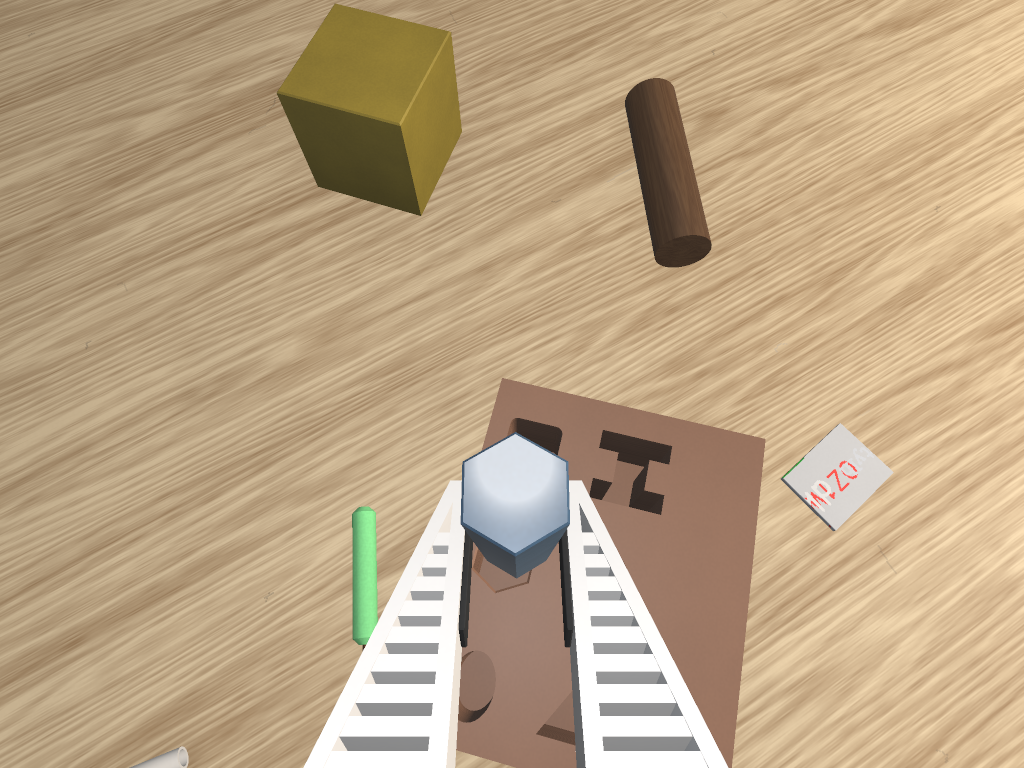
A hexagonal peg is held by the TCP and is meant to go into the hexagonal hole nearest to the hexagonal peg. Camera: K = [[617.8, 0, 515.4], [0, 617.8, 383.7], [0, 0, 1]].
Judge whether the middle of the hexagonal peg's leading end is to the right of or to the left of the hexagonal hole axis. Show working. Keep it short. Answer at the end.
Tip at (516, 543), hexagonal hole at (503, 558)
Gap along the axis ≈ 35.2 mm
Pushed straight in, it lands at (516, 560)
Its miss has a component of 12.8 px to the right
Scale that way ≈ 3.42 px/mm
Offset = 12.8 / 3.42 = 3.7 mm
Answer: Right
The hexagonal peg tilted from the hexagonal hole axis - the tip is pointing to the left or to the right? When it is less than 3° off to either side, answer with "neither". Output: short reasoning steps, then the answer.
Tip at (516, 543)
50 mm back along its center line: (515, 515)
If it were straight, that would be at (516, 500)
The difference has a component of 0.5 px to the left
At about 6.1 px/mm, that's 0.5 / 6.1 = 0.1 mm
Its top leans asin(0.1 / 50) = 0° that way
Answer: neither
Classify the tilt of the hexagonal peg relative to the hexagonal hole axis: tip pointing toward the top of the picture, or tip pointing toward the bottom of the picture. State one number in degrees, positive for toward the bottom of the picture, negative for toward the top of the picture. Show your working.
Tip at (516, 543)
50 mm back along its center line: (515, 515)
If it were straight, that would be at (516, 500)
The difference has a component of 14.2 px toward the bottom of the picture
At about 6.11 px/mm, that's 14.2 / 6.11 = 2.3 mm
Its top leans asin(2.3 / 50) = 3° that way, so its tip points toward the top of the picture
Answer: -3
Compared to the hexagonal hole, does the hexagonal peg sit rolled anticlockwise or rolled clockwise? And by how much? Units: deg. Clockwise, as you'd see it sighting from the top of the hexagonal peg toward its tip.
Anticlockwise, 14°
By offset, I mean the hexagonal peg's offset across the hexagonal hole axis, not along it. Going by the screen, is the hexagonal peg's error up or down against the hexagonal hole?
The error is down on the screen.
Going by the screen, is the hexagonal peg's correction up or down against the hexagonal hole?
The correction is up on the screen.
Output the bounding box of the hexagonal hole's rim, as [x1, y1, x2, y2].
[473, 527, 533, 589]
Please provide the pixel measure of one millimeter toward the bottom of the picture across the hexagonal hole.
3.5
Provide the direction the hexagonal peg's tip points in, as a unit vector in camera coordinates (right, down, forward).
[0.00, 0.34, 0.94]
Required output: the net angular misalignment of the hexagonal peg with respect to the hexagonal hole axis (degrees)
3°
